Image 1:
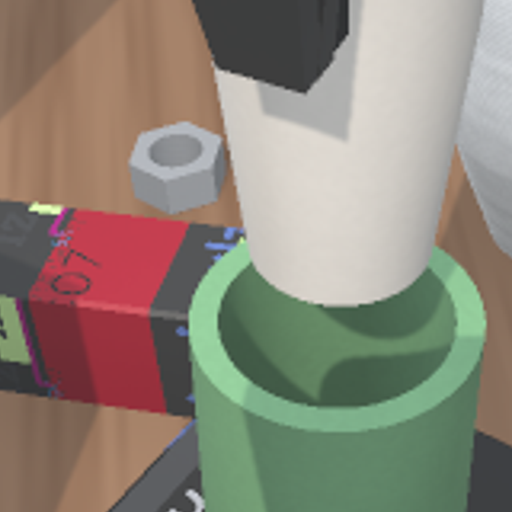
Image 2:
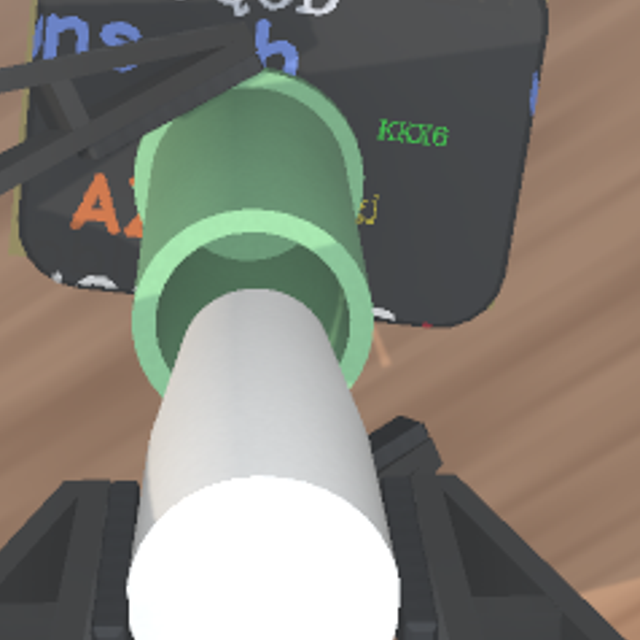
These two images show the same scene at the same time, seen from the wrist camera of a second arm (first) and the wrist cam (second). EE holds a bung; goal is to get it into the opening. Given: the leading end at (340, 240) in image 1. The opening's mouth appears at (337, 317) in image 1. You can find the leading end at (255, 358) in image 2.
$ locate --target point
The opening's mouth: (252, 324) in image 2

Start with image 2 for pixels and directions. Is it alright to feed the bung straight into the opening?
Yes. It's lined up and straight, so slide it straight in.
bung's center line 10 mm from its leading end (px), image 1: (341, 137)
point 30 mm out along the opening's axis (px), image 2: (256, 461)
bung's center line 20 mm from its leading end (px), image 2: (258, 453)
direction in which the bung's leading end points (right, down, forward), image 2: [0.02, -0.31, 0.95]
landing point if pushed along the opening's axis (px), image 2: (254, 325)
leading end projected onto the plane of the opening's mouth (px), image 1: (339, 316)
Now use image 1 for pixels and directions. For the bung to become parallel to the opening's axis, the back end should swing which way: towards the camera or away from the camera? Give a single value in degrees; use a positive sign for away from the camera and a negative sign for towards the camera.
0
